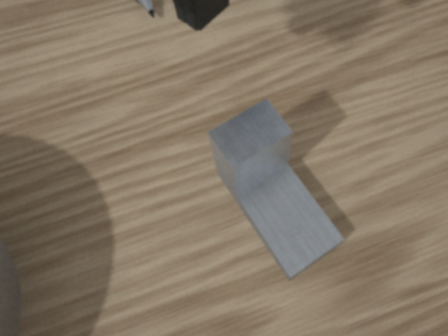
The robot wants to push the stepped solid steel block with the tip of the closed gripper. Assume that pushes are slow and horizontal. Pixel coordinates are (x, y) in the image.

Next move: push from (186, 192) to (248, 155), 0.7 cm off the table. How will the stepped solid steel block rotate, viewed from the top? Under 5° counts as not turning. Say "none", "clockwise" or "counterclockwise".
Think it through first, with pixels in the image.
In the image, it goes mostly right.
The center of mass is at (264, 177). Projected to the push's height, it's at (264, 185).
The push's line passes above the center of mass.
Pushing right, above the center of mass, turns it clockwise.
Answer: clockwise
